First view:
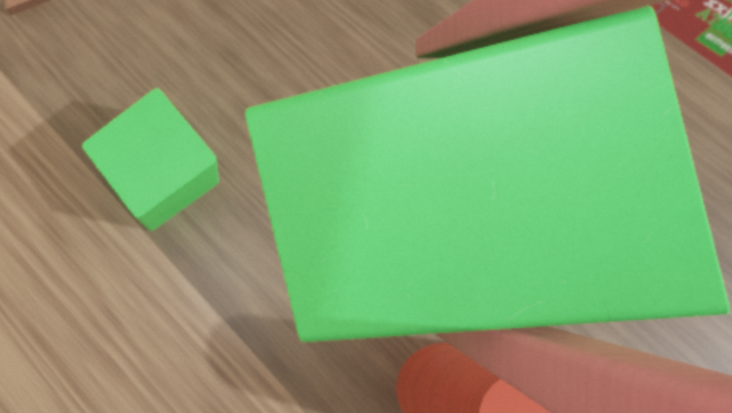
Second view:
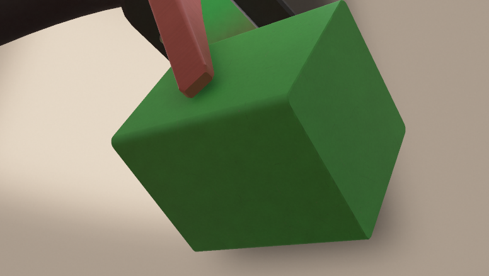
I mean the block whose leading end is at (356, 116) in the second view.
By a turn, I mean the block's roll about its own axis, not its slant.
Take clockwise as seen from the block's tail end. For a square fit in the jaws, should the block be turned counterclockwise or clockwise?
Clockwise

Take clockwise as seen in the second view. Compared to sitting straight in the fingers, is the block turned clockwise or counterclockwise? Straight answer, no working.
Clockwise
